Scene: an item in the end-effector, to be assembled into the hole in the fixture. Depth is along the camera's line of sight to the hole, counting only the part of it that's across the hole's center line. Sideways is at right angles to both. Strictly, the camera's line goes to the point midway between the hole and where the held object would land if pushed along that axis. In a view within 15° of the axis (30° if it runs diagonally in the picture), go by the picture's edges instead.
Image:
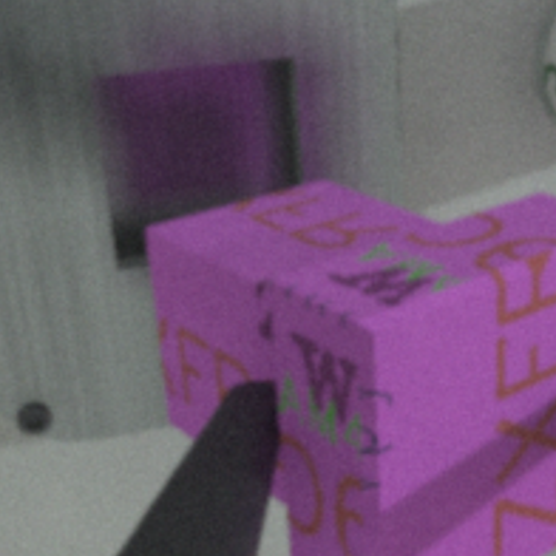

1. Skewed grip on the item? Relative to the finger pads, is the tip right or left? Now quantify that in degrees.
42° left
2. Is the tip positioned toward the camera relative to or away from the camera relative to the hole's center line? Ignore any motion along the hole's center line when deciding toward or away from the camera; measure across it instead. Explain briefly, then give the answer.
Tip at (248, 299), hole at (205, 165)
Gap along the axis ≈ 17.5 mm
Pushed straight in, it lands at (220, 246)
Its miss has a component of 78.9 px away from the camera
Scale that way ≈ 7.48 px/mm
Offset = 78.9 / 7.48 = 10.5 mm
Answer: Away
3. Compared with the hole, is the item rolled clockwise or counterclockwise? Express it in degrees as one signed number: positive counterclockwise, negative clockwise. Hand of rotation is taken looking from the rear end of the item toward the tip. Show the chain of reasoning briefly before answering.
Across its tip, its midline runs from (240, 202) to (255, 389)
Matched to the hole, that would run from (238, 203) to (256, 388)
So it's rolled about 1° clockwise
Answer: -1
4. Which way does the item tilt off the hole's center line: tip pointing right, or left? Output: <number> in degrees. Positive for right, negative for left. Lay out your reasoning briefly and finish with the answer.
Tip at (248, 299)
30 mm back along its center line: (420, 389)
If it were straight, that would be at (313, 425)
The difference has a component of 112.3 px right
At about 10.53 px/mm, that's 112.3 / 10.53 = 10.7 mm
Its rear end leans asin(10.7 / 30) = 21° that way, so its tip points left
Answer: -21
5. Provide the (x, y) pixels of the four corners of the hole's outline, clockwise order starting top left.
(88, 76), (295, 56), (307, 242), (117, 270)
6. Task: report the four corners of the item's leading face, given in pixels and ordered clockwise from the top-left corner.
(145, 228), (324, 180), (333, 358), (169, 422)
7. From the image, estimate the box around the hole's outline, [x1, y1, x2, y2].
[88, 56, 307, 270]
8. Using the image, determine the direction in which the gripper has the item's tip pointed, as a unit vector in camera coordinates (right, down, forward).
[-0.67, -0.30, 0.68]
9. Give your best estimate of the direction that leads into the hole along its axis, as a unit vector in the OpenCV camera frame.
[-0.34, -0.40, 0.85]
